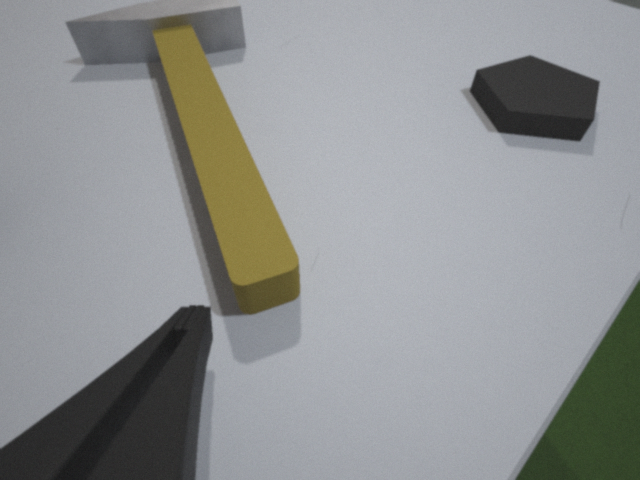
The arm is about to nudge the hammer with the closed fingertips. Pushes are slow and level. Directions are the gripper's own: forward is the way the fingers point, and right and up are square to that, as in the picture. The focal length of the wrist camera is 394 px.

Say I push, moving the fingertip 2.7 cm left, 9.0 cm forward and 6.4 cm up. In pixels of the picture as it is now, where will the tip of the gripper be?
(184, 127)

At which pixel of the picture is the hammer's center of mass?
(179, 37)

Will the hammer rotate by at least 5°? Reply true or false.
false

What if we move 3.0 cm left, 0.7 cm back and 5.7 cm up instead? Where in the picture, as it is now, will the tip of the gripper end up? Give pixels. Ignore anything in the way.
(68, 151)

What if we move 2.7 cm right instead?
(276, 320)

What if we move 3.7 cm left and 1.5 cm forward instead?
(109, 303)

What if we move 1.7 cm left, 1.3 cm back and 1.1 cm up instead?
(128, 309)
